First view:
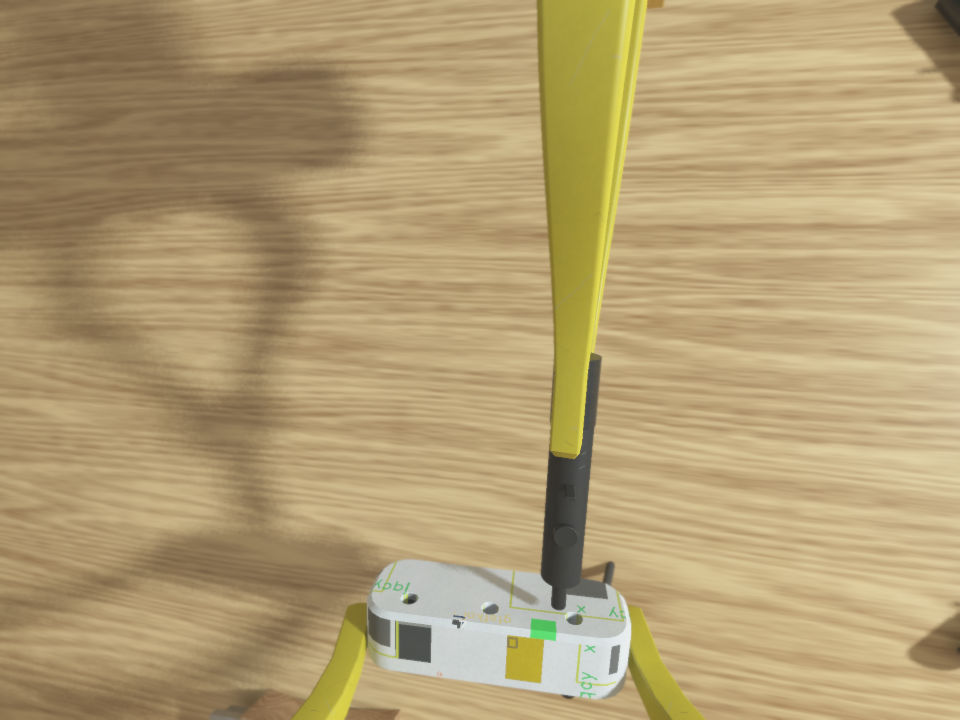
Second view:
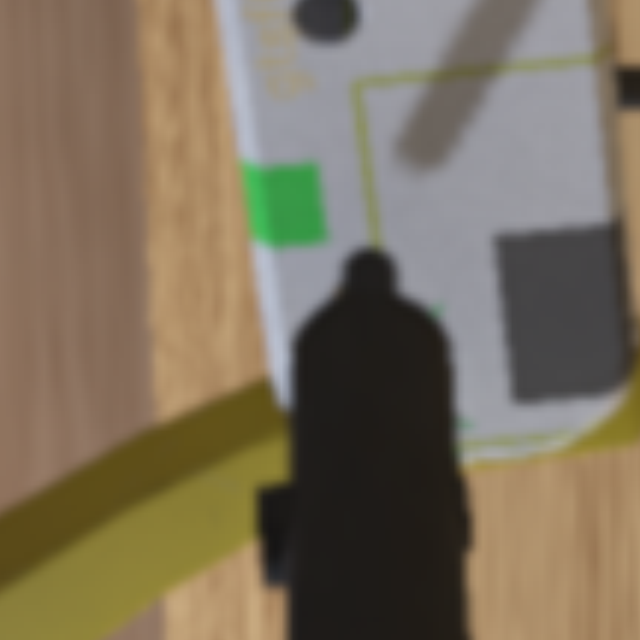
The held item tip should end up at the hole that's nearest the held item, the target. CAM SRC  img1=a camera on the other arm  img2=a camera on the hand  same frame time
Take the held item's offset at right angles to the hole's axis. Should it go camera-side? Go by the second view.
No.
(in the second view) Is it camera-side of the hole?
Yes.
